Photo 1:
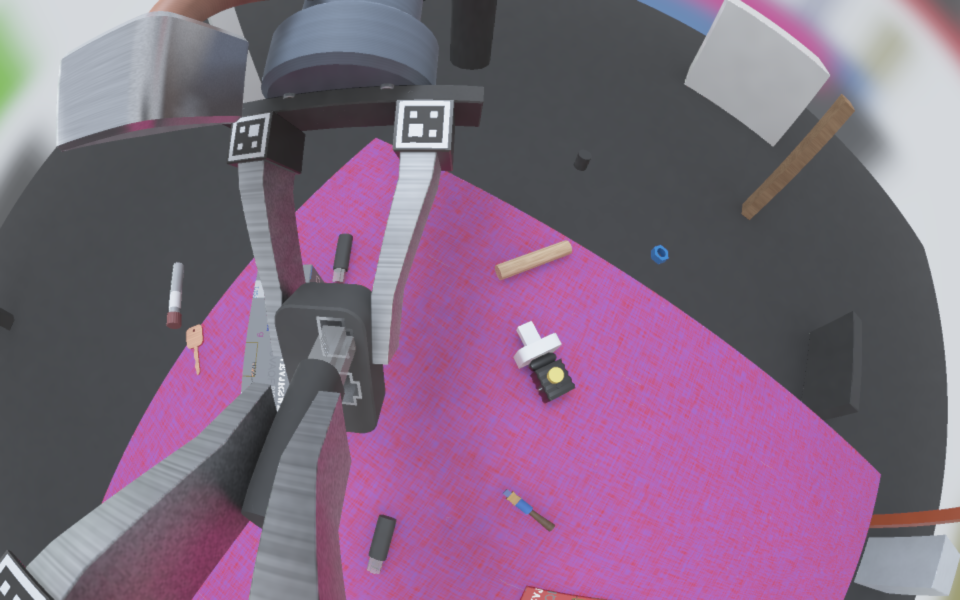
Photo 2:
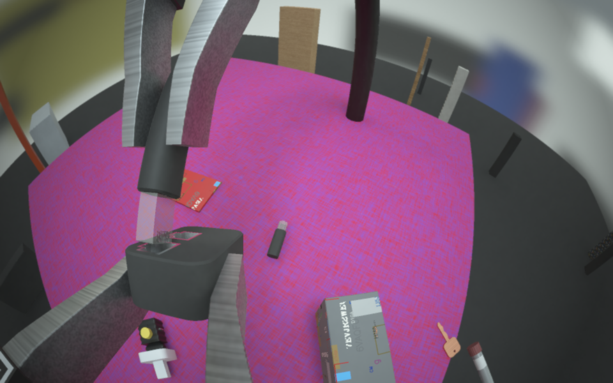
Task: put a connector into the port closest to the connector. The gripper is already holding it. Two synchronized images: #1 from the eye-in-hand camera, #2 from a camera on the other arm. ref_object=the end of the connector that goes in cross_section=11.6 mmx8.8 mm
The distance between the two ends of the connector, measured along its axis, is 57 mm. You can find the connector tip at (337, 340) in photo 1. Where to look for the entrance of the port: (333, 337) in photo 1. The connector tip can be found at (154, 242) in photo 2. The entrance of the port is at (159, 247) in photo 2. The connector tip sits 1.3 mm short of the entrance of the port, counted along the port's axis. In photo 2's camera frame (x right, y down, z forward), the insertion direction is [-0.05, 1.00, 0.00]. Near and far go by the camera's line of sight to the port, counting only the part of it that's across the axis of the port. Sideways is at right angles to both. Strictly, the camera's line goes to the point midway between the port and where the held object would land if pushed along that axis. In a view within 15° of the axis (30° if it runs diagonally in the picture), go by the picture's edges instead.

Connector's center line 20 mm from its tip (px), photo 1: (316, 393)
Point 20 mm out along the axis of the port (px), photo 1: (309, 379)
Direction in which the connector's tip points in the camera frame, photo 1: [0.00, -0.59, 0.80]
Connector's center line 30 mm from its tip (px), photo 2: (167, 149)
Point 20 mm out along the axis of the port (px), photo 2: (159, 182)
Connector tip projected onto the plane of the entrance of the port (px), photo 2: (154, 246)
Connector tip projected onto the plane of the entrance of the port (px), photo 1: (338, 338)

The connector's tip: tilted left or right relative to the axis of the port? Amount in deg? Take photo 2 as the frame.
Left, 7 deg

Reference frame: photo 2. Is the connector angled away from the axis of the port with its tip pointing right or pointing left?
Left

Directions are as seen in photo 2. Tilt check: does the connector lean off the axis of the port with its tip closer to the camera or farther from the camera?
Closer

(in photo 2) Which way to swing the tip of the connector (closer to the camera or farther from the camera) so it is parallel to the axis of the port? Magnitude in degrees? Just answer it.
Farther, 9 deg

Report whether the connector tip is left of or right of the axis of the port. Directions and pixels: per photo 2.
Left

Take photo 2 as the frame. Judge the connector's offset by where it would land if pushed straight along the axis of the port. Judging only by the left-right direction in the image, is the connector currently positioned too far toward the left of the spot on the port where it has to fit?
Yes
